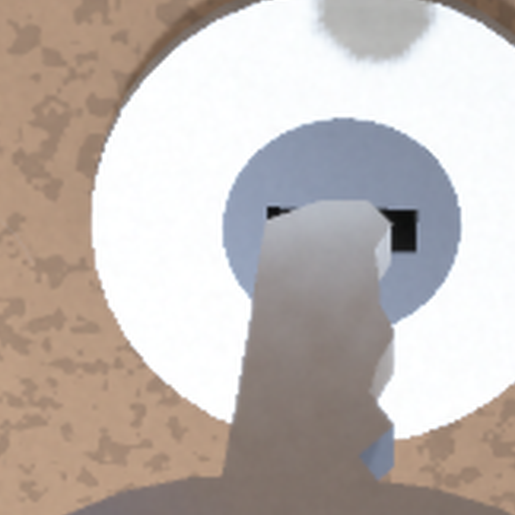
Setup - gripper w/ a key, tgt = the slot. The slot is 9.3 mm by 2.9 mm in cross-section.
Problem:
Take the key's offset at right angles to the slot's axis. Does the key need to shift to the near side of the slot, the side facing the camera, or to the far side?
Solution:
far

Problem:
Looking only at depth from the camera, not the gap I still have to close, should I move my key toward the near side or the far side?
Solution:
Toward the far side.

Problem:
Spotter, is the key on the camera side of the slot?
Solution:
Yes

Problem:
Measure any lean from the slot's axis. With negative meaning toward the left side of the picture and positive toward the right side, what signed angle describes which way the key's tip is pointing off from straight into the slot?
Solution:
+3°

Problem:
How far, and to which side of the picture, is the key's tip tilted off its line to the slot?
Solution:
3° to the right

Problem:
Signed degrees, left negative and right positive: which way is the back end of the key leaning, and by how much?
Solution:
-3°
